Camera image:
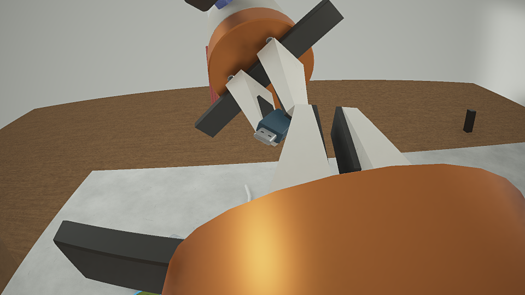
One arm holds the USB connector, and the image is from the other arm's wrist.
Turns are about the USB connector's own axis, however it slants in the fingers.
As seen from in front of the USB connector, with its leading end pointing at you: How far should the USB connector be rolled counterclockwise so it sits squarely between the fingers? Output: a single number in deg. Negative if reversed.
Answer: -24
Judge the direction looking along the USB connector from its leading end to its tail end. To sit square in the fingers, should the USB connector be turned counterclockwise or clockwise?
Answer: Clockwise
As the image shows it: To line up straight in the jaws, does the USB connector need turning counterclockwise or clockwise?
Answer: Clockwise
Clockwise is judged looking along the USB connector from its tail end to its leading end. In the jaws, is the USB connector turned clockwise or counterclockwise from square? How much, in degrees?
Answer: Clockwise, 24 degrees
